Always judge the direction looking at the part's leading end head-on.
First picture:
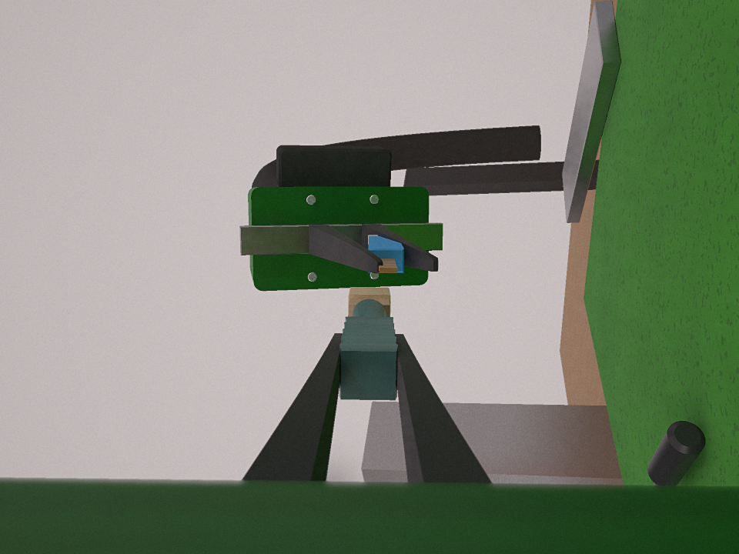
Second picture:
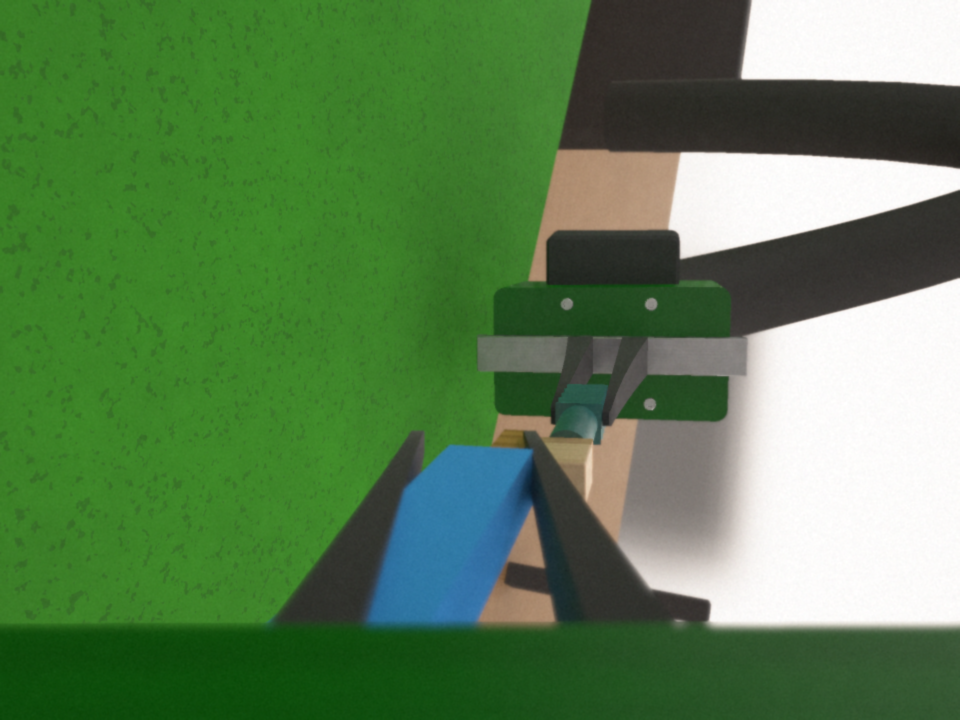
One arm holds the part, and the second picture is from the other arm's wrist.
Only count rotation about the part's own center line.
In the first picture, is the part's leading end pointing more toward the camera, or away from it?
away
